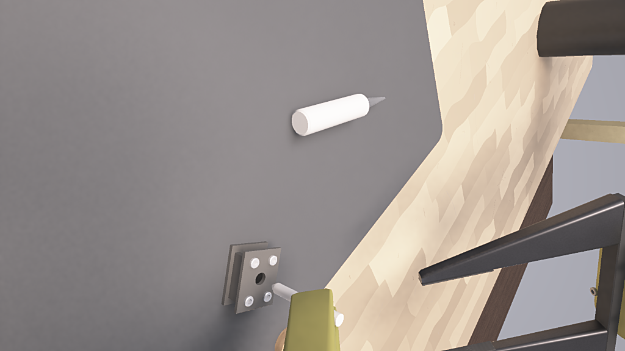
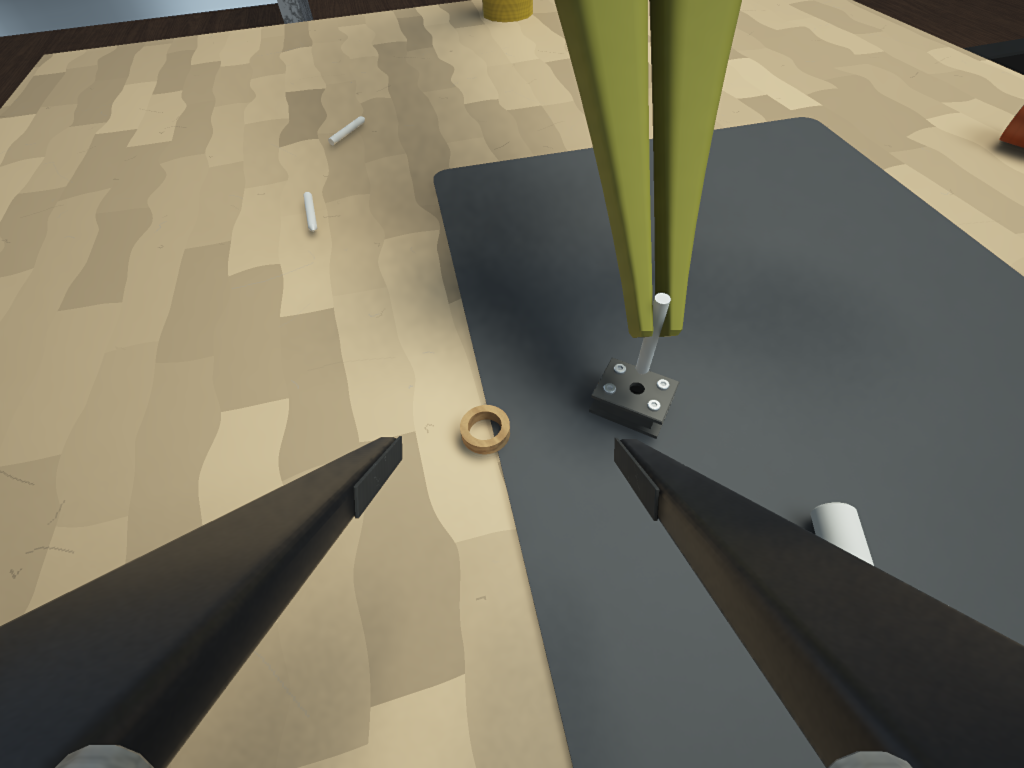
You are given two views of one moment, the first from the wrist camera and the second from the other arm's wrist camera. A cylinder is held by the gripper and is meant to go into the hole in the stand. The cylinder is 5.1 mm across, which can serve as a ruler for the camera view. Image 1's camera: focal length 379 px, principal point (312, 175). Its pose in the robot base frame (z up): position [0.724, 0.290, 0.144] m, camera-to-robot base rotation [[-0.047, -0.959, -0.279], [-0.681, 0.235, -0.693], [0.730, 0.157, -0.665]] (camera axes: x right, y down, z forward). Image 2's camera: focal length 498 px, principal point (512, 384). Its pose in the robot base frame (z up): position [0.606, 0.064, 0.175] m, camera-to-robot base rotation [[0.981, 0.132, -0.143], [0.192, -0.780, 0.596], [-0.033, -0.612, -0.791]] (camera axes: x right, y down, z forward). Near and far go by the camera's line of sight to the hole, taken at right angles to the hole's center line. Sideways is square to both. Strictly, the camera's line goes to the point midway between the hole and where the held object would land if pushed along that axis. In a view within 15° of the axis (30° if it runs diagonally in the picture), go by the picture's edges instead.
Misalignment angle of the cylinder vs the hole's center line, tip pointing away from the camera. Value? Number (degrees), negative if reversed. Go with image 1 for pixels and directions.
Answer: 0

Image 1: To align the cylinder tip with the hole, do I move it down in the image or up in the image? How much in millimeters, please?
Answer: up, 0.2 mm

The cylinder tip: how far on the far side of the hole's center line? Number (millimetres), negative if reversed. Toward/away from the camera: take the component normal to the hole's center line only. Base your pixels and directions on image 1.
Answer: -0.1

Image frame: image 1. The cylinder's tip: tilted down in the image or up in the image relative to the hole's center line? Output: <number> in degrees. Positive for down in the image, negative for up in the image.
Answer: +1
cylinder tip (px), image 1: (272, 286)
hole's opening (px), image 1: (260, 278)
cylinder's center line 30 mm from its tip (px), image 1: (321, 310)
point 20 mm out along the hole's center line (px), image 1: (289, 294)
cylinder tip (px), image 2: (640, 373)
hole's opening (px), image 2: (637, 388)
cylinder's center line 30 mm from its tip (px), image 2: (656, 319)
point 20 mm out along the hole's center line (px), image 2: (645, 356)
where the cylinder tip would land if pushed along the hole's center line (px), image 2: (636, 387)
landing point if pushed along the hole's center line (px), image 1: (260, 279)

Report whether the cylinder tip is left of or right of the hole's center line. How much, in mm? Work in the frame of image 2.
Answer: left, 0.1 mm
